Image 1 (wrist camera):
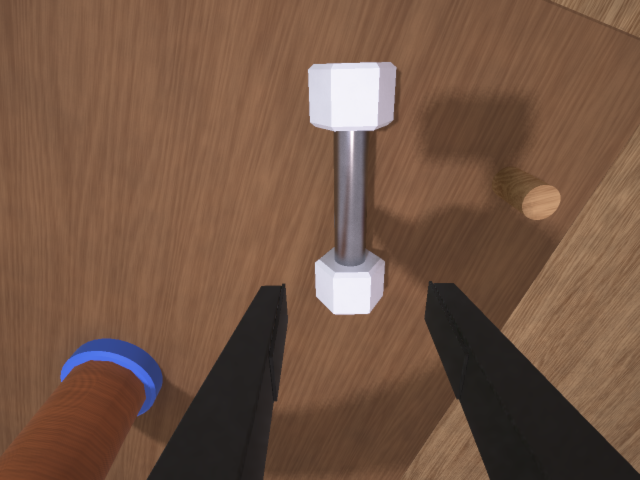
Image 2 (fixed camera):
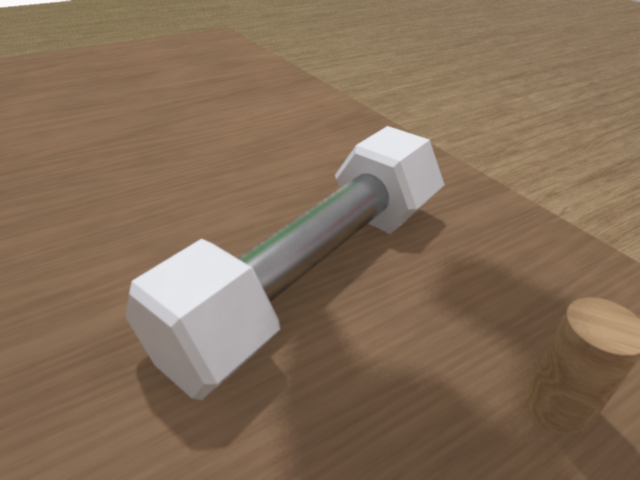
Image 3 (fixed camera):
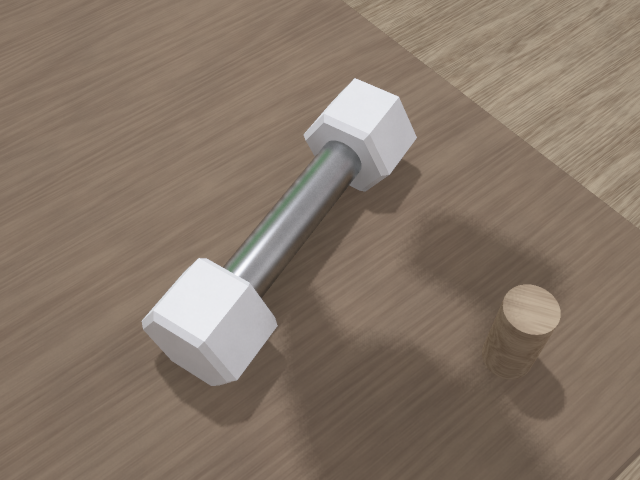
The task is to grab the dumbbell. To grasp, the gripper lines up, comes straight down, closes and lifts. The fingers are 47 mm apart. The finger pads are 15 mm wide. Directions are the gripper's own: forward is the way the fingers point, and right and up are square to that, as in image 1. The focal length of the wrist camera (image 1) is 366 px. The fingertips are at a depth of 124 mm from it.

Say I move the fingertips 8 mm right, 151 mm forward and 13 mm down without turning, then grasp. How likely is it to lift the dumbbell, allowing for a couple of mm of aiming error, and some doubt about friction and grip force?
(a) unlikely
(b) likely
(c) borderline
b

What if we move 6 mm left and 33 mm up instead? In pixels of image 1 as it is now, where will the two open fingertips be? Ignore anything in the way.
[259, 210] and [417, 207]

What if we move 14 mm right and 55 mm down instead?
[329, 415] and [446, 414]

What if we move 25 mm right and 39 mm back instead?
[377, 394] and [574, 392]
